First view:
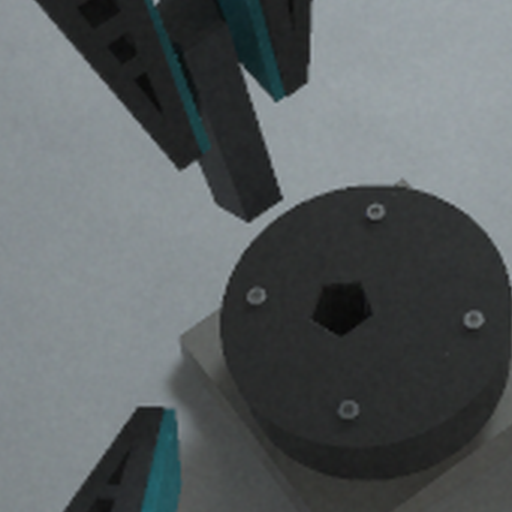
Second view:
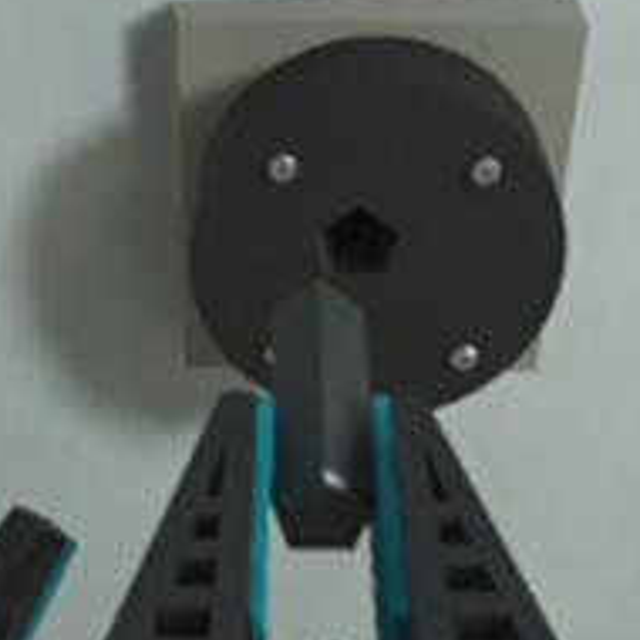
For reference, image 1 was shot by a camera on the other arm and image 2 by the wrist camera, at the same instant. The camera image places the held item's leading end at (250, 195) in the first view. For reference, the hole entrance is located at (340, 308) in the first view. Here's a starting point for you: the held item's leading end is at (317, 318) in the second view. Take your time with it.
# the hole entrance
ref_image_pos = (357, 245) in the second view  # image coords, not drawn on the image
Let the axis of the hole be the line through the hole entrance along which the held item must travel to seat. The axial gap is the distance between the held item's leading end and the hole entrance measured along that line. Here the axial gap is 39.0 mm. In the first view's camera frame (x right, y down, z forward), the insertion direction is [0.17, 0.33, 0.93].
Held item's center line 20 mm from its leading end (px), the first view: (225, 124)
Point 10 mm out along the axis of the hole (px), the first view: (334, 284)
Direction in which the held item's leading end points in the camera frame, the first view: [0.17, 0.33, 0.93]
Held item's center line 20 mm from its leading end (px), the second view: (319, 397)
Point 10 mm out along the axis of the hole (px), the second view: (359, 275)
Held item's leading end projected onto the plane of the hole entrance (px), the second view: (313, 194)
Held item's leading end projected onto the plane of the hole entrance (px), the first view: (289, 299)
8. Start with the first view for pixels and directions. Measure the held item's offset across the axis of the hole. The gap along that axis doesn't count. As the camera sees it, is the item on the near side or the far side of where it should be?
the far side
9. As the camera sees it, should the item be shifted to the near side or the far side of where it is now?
the near side
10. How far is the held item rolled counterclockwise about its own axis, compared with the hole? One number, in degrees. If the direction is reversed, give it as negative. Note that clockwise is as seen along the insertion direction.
0
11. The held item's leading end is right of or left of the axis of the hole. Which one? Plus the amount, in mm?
10 mm left
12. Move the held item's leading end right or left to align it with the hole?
Right
